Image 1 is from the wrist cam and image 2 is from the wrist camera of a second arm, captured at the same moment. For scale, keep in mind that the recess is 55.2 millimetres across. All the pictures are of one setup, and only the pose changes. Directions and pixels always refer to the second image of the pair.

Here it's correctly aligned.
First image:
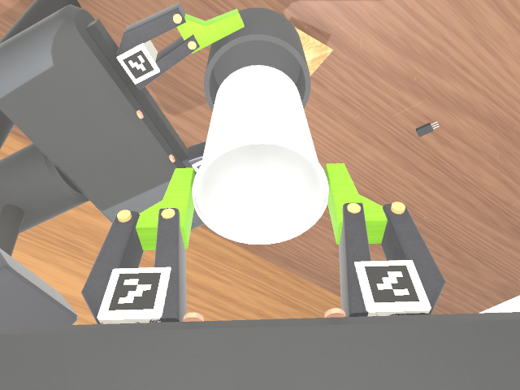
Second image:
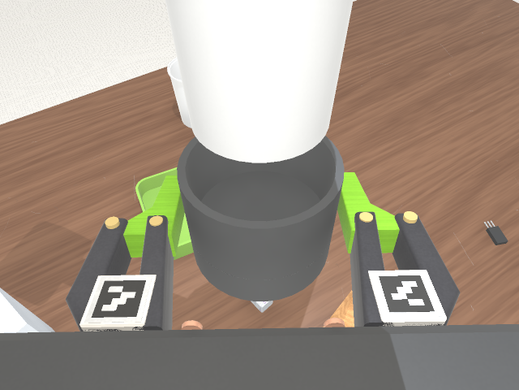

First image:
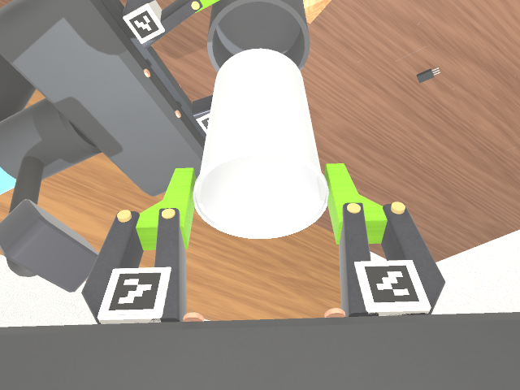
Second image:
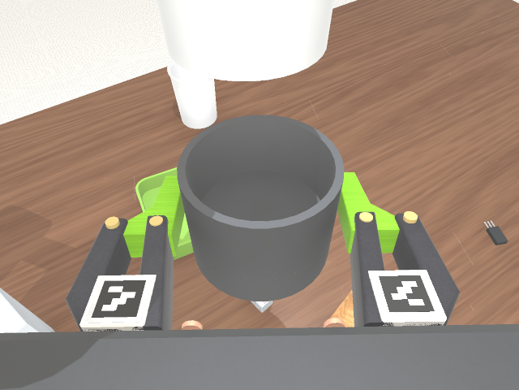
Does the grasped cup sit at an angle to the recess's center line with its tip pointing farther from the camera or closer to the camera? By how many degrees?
0°
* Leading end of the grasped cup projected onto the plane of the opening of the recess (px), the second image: (250, 160)
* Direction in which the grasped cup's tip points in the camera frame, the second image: [0.01, 0.69, 0.73]

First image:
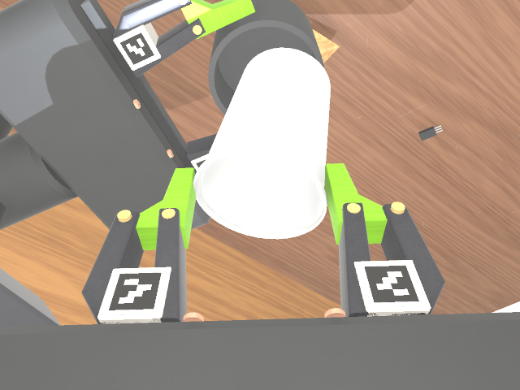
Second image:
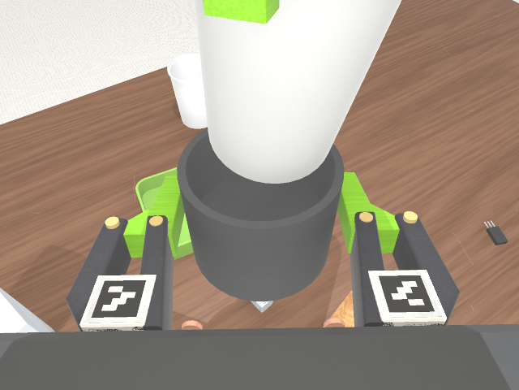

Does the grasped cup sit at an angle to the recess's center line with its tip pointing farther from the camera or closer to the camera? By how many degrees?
Farther, 15°
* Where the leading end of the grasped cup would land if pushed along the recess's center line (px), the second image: (270, 148)
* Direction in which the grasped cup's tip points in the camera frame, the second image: [-0.08, 0.48, 0.87]

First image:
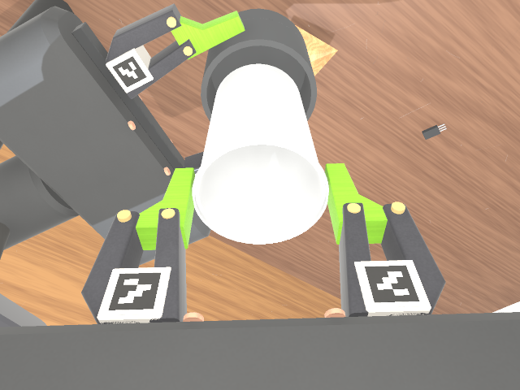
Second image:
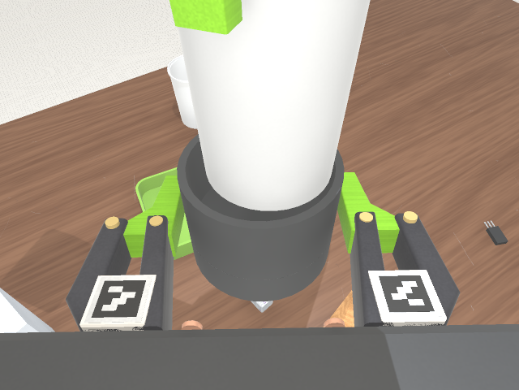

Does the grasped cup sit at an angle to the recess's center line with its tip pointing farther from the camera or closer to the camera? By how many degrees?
0°
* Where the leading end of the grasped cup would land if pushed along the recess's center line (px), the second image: (268, 167)
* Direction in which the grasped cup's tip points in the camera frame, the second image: [0.01, 0.69, 0.73]

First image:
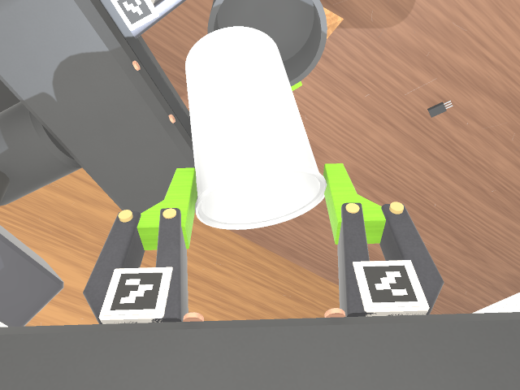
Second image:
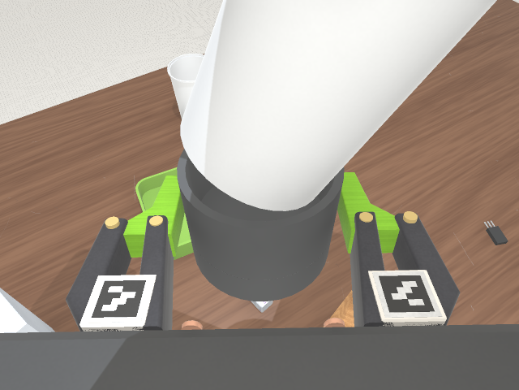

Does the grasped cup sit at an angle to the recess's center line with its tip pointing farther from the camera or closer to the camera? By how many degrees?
0°
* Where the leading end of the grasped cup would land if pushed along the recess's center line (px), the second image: (255, 199)
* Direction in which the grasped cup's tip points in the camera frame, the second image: [-0.43, 0.62, 0.66]
